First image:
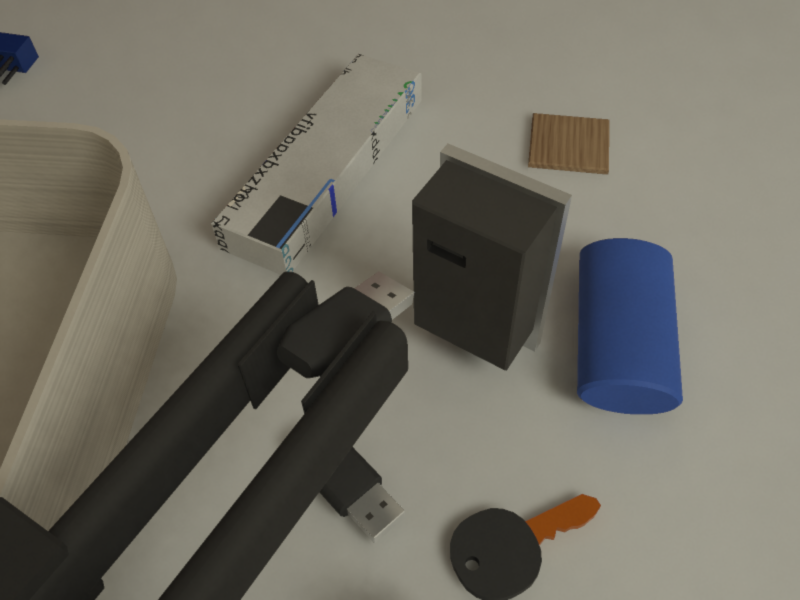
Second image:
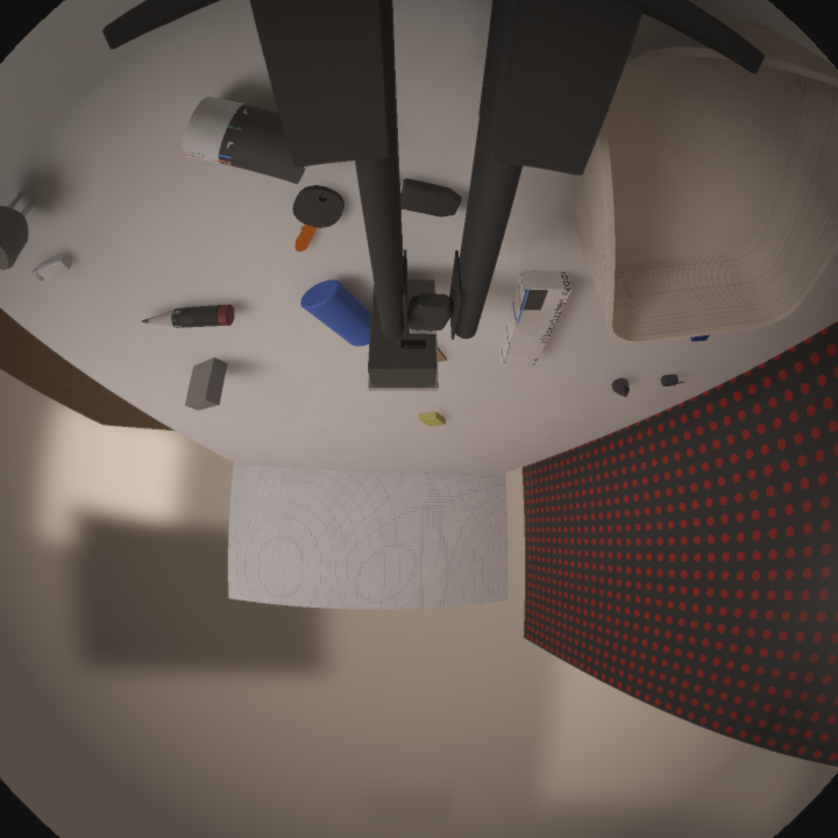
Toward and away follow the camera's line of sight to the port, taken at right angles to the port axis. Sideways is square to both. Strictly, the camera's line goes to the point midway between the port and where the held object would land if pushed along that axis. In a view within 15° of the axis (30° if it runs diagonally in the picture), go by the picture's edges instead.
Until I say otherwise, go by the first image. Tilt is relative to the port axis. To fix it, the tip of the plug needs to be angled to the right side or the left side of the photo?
It needs to be angled to the left side.

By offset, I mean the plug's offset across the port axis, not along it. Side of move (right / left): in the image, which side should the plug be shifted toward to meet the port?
Right

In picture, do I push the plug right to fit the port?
Yes

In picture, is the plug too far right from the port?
No

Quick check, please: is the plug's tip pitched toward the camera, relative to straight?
No

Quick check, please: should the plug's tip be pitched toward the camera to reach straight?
Yes

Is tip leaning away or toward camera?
away
